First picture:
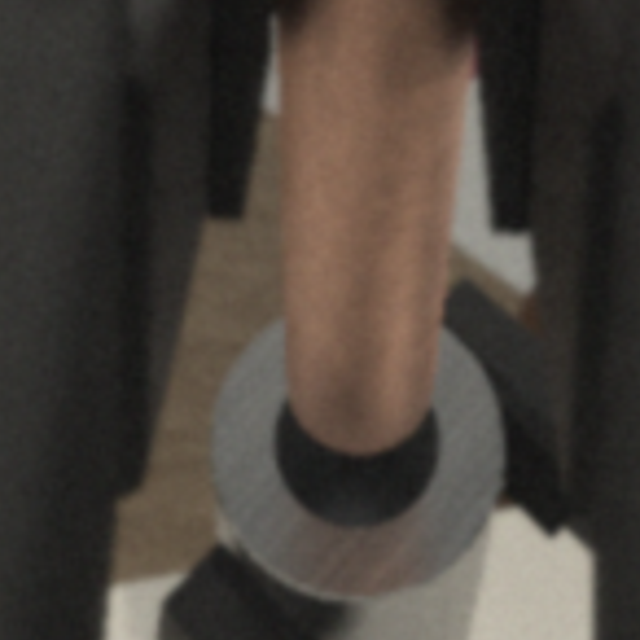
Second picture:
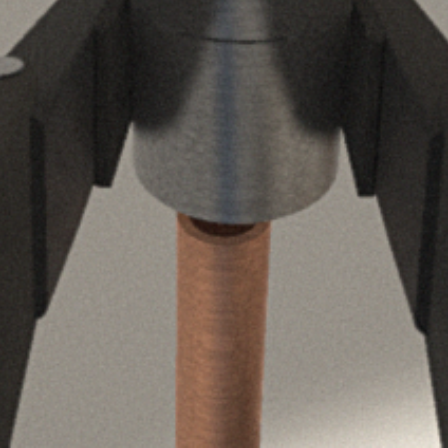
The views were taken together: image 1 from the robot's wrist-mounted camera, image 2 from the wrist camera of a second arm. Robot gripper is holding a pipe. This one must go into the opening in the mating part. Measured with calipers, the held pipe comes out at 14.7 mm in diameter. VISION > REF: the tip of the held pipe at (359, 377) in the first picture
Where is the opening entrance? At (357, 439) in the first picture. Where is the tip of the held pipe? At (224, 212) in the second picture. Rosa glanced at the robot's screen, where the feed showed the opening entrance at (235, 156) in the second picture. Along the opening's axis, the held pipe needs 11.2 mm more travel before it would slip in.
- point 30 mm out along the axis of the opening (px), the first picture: (362, 313)
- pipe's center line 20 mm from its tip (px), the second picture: (221, 313)
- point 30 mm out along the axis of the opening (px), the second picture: (230, 314)
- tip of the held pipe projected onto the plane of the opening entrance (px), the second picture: (225, 150)
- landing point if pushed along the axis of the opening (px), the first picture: (358, 420)
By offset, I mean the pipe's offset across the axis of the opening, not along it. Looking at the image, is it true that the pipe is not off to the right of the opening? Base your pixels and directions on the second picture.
Yes
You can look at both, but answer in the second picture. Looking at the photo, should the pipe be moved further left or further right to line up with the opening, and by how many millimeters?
Further right, 1.5 mm
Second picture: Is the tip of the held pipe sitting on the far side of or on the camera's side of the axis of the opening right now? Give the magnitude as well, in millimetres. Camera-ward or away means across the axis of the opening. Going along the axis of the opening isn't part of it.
1.2 mm to the far side
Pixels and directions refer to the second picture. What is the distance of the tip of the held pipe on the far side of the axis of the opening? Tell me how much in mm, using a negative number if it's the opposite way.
1.2
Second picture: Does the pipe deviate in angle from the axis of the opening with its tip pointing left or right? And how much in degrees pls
0°
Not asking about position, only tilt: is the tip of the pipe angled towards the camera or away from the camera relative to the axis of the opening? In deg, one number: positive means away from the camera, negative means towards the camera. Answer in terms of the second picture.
0
